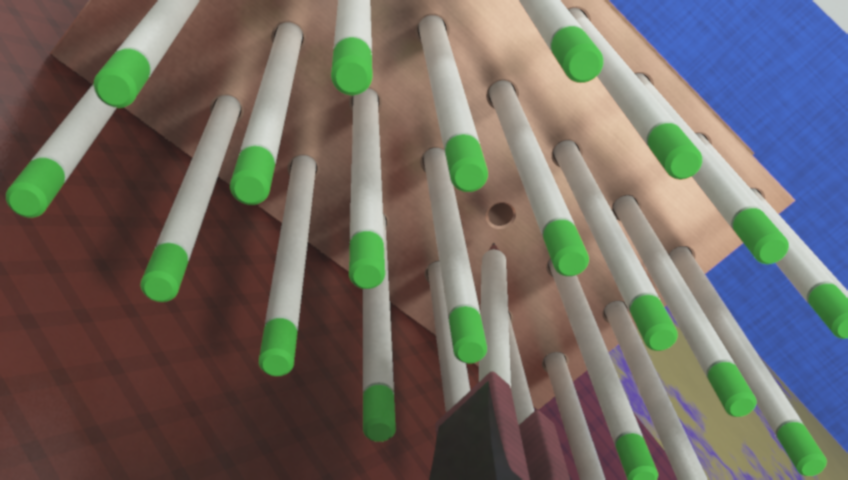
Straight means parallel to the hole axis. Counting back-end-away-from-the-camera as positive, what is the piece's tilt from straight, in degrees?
-9 degrees
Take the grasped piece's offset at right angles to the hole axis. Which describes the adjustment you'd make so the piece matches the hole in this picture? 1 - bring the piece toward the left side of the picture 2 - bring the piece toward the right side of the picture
2
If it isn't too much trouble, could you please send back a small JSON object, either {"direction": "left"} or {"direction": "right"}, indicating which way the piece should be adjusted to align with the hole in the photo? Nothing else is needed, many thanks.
{"direction": "right"}
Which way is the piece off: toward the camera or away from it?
Away from the camera, 4 mm.
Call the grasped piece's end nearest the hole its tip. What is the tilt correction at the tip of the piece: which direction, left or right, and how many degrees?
Left, 5°
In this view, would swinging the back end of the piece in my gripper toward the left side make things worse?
Yes
